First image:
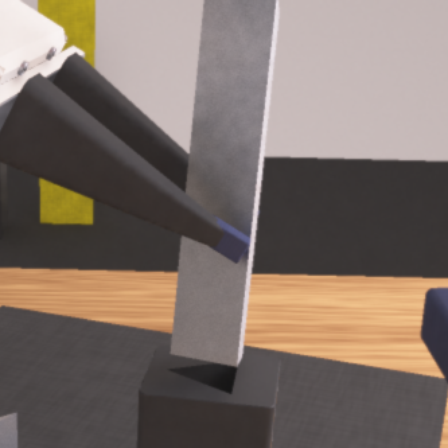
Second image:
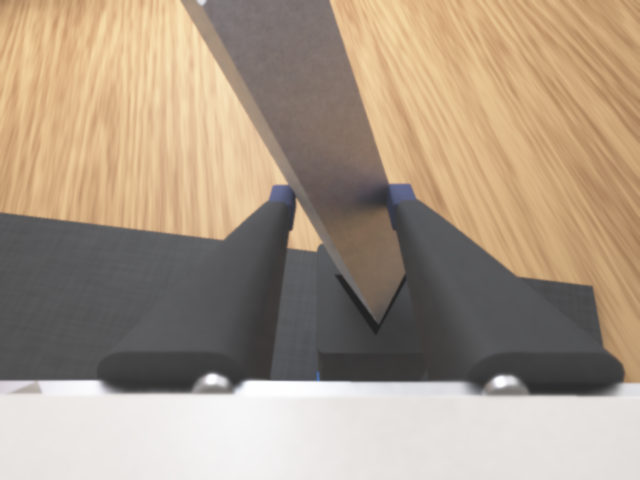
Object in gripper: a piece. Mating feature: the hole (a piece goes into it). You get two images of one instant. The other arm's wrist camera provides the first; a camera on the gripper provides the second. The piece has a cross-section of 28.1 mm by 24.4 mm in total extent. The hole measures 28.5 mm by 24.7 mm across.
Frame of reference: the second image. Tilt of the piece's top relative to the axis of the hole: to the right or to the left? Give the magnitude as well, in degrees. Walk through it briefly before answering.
Leading end at [376, 282]
50 mm back along its center line: [335, 198]
If it were straight, that would be at [389, 193]
The difference has a component of 52.7 px to the left
At about 3.65 px/mm, that's 52.7 / 3.65 = 14.4 mm
Its top leans asin(14.4 / 50) = 17° that way, so its leading end points to the right
Answer: Left, 17°

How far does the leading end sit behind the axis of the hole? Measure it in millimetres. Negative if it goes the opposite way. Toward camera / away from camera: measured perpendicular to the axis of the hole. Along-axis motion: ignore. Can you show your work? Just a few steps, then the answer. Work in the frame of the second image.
The second image: leading end at [376, 282], hole at [373, 293]
The first image: leading end at [216, 358], hole at [212, 374]
Let g be the gap along the axis, d the offset away from the second image's camera, and s the offset to the right in the second image
s ≈ 0.4 mm
In the second image it looks 4.1 mm out along the axis: 0.47 g + 0.88 d = 4.1
In the first image it looks 5.4 mm out along the axis: 0.9 g - 0.11 d - 0.41 s = 5.4
Solving: g = 6.3 mm, d = 1.3 mm
Answer: 1.3
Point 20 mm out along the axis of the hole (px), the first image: [216, 321]
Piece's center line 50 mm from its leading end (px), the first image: [231, 213]
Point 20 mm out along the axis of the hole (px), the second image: [377, 266]
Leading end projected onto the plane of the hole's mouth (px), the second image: [374, 291]
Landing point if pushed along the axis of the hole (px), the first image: [215, 375]
